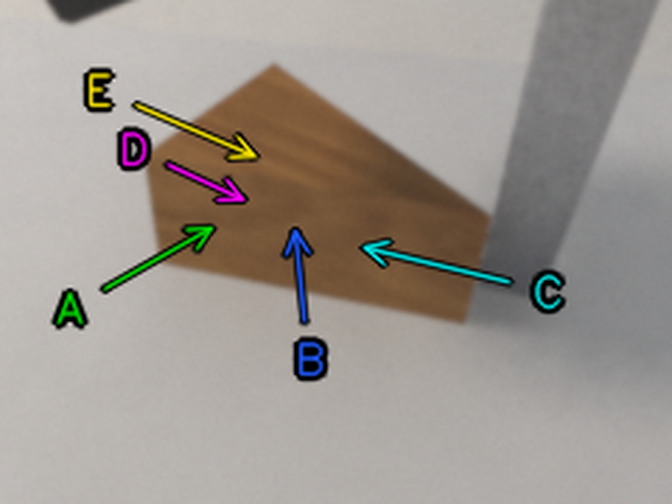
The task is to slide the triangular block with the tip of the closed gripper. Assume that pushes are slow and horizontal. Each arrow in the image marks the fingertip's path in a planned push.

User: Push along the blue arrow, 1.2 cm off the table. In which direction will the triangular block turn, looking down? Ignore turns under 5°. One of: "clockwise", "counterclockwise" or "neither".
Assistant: neither
